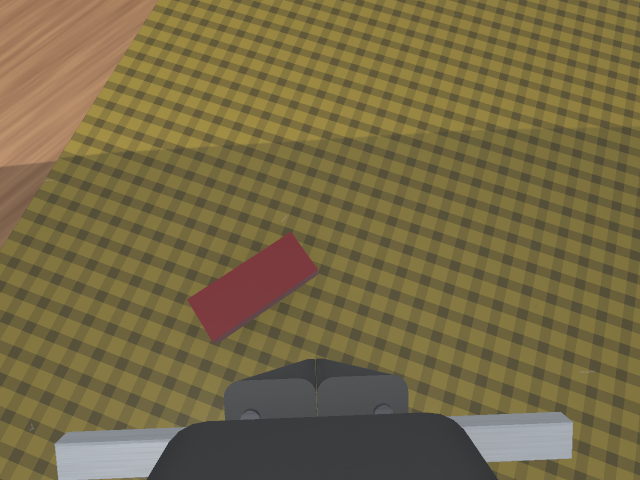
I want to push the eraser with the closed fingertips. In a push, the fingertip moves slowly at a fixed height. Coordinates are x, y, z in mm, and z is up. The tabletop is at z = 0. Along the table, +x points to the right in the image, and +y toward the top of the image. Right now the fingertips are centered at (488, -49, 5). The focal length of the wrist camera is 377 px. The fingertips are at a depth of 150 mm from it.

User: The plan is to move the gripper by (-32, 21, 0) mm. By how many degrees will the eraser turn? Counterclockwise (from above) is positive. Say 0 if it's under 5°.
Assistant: -20

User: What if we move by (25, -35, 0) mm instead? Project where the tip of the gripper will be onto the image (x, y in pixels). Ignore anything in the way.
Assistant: (383, 465)

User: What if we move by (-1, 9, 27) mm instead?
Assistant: (313, 338)

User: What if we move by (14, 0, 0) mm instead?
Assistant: (351, 364)

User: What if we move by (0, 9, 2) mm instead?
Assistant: (315, 340)
